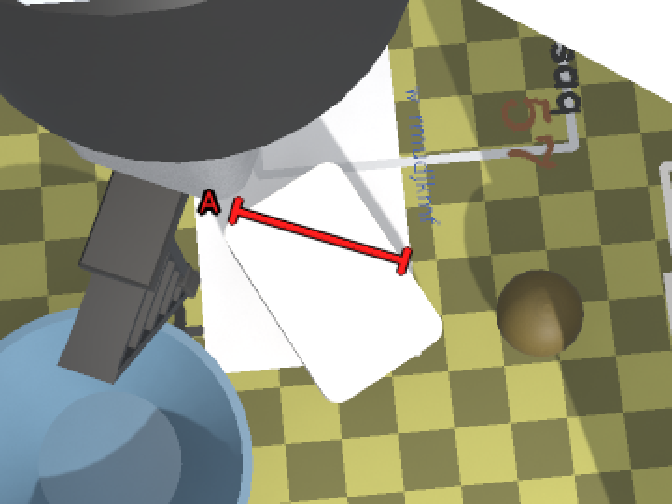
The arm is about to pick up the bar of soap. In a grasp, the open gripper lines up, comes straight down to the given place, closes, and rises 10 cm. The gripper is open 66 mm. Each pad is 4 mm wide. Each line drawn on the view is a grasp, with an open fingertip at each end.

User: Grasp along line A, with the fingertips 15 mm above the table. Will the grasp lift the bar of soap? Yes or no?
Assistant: No
